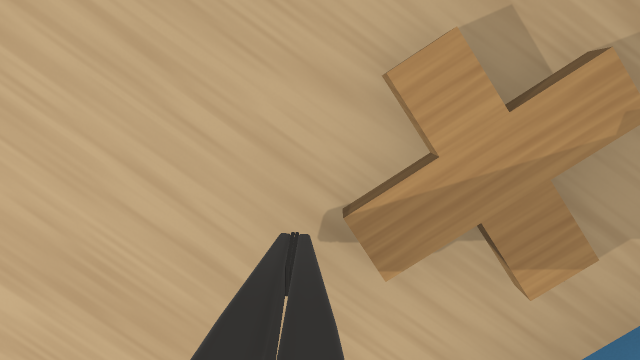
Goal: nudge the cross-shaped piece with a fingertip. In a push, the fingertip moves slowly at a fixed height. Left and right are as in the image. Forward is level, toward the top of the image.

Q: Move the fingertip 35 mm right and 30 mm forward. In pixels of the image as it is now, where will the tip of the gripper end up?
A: [405, 153]

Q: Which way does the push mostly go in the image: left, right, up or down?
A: right

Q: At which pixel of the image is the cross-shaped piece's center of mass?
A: [487, 165]

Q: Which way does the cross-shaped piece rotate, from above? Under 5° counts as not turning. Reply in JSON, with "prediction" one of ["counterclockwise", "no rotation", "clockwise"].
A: {"prediction": "clockwise"}

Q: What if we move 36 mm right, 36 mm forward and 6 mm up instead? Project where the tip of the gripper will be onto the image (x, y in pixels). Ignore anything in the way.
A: [412, 135]
